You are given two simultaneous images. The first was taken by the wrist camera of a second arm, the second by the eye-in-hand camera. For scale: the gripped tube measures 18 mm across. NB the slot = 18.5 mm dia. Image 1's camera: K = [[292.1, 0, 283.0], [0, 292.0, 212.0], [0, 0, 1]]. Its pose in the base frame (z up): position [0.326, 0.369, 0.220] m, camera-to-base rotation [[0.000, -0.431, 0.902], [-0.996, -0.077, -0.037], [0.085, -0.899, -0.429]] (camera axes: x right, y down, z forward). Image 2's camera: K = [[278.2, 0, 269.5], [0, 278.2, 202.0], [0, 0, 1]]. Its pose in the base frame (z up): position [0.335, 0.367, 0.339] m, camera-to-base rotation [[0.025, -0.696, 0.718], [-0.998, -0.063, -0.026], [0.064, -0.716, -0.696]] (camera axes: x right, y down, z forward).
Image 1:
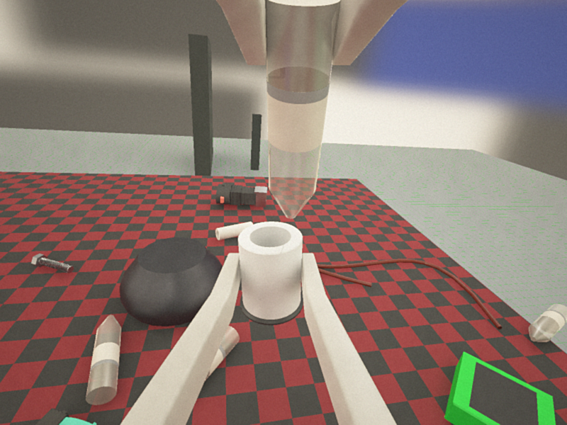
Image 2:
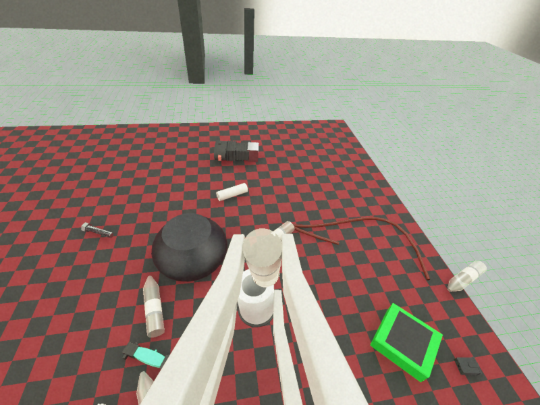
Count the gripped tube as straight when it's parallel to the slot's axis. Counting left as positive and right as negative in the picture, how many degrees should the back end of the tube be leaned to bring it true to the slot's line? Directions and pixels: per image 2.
-2°
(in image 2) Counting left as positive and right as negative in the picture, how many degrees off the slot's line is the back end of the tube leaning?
2°
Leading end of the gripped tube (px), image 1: (290, 214)
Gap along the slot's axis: 0.0106 m
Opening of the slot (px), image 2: (254, 284)
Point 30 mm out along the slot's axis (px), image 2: (251, 261)
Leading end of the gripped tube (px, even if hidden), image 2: (266, 277)
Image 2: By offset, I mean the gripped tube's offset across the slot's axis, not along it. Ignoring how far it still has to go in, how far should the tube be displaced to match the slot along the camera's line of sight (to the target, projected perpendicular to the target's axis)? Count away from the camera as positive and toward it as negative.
+1.3 mm
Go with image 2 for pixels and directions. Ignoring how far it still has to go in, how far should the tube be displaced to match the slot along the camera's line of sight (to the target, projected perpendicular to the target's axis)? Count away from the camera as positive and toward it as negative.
+1.3 mm
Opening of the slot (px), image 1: (270, 236)
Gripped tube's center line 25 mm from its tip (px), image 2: (265, 270)
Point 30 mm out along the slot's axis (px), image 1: (268, 170)
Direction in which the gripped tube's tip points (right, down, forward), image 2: [0.01, 0.42, 0.91]
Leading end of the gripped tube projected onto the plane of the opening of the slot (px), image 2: (266, 285)
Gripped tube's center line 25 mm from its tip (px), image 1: (293, 167)
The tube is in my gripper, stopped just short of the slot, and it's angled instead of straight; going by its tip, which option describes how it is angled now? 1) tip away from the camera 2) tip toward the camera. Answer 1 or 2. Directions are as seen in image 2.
1
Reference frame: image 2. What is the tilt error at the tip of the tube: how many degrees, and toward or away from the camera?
21° away from the camera
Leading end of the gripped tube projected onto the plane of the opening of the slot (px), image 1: (290, 236)
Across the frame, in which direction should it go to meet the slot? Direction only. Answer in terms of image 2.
left
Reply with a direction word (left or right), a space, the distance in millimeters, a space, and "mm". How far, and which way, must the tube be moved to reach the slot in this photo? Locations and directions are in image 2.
left 8.8 mm
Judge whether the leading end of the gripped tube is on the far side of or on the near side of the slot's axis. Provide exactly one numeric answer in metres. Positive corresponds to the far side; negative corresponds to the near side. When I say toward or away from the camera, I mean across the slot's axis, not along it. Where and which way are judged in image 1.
-0.0003
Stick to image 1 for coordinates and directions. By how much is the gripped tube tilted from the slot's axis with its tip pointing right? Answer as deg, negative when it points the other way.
-1
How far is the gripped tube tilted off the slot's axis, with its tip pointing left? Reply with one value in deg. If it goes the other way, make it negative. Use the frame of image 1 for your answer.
1
